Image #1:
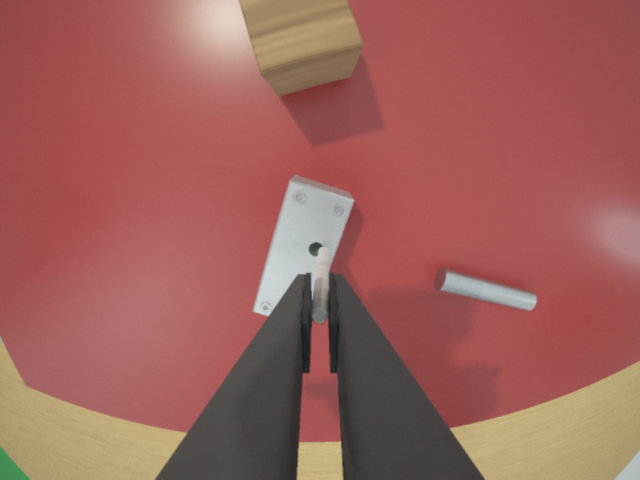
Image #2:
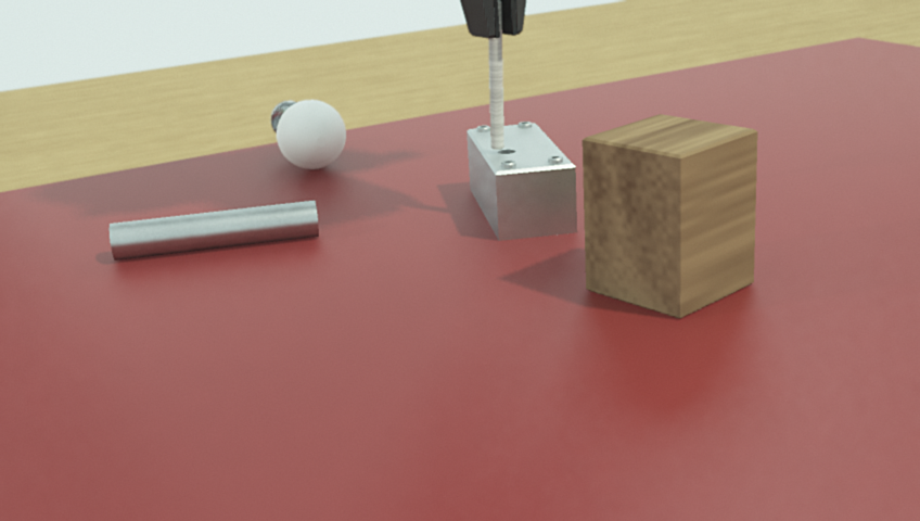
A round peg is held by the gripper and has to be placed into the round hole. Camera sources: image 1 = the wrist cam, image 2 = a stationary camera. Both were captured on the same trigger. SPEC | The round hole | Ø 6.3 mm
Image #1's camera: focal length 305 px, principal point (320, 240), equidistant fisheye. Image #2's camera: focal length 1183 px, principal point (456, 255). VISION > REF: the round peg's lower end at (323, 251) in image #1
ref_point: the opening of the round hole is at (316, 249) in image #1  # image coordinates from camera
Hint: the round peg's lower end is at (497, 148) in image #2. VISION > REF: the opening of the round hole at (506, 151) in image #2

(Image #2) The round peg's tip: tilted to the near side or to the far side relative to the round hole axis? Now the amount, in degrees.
1° to the near side
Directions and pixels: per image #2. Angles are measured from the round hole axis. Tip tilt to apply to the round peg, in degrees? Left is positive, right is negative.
-2°
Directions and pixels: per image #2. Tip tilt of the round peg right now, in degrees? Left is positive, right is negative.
+2°
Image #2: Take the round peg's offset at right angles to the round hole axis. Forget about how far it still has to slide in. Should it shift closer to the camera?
No
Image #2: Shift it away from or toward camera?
Away
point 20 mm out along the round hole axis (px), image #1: (315, 267)
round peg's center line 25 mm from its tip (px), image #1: (322, 276)
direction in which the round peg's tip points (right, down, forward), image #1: [0.04, -0.29, 0.96]
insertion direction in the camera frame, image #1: [0.00, -0.29, 0.96]
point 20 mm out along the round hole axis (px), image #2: (503, 94)
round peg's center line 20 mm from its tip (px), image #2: (496, 91)
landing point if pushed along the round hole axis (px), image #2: (497, 153)
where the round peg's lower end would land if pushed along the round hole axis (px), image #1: (323, 250)
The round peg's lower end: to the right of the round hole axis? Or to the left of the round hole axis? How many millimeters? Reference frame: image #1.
3.2 mm right
